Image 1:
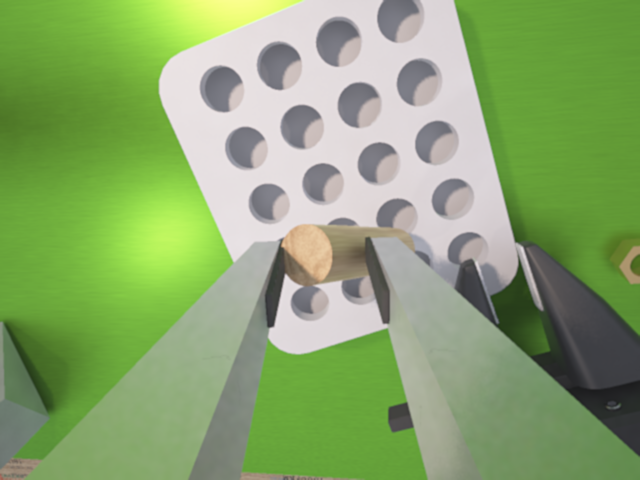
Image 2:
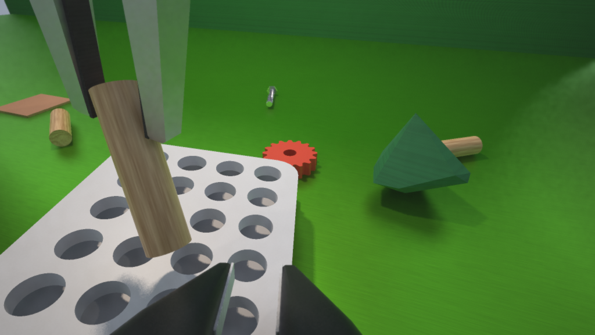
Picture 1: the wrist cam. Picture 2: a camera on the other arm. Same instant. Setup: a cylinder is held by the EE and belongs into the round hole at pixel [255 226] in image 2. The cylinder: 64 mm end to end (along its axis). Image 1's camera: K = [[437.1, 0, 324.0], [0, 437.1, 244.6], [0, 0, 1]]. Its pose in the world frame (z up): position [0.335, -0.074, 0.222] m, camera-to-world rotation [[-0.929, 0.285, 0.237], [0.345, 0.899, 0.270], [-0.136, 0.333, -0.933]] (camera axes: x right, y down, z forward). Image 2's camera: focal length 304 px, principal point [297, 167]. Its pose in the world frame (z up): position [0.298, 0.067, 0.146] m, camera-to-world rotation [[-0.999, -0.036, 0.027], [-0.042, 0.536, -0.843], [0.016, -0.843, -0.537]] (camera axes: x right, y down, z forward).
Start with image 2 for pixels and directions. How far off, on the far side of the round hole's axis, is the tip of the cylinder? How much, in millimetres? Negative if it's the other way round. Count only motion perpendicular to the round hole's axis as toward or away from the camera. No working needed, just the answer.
-23.6

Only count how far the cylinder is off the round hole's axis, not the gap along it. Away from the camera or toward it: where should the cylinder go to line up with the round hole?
Away from it

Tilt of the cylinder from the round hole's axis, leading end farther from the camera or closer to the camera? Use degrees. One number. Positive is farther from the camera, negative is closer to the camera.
-30

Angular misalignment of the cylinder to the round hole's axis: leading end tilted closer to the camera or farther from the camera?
closer

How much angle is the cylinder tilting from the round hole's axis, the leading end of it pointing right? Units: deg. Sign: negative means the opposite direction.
16

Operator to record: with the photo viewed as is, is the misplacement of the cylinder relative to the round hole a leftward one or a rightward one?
Leftward
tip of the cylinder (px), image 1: [394, 249]
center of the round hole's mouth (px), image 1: [436, 143]
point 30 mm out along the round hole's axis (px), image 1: [456, 149]
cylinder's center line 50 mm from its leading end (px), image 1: [330, 253]
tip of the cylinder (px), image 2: [169, 247]
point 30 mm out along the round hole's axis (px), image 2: [260, 178]
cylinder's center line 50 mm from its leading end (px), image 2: [128, 123]
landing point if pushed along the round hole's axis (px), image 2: [172, 270]
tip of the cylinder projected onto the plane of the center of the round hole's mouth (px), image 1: [389, 239]
